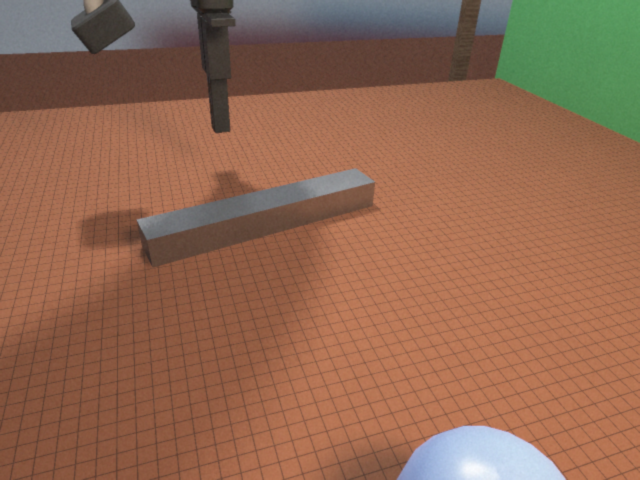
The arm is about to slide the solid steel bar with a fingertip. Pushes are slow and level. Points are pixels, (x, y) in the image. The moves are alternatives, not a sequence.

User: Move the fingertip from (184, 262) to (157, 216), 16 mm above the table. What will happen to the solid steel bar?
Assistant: It slides, and turns clockwise by about 25° (seen from above).

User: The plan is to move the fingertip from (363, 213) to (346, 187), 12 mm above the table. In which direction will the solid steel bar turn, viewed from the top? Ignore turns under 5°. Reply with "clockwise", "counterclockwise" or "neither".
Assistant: counterclockwise

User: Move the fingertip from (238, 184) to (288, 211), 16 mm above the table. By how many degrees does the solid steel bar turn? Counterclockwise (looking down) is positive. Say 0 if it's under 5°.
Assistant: -15

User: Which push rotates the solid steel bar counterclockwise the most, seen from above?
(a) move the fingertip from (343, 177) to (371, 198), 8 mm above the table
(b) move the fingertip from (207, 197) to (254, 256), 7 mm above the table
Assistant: (b)

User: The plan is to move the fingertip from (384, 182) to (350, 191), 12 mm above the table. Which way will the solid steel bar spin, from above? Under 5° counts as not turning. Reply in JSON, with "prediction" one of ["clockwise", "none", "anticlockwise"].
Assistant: {"prediction": "none"}

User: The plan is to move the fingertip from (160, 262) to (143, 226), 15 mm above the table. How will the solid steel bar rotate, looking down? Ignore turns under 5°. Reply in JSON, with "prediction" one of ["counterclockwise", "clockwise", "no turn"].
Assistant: {"prediction": "clockwise"}
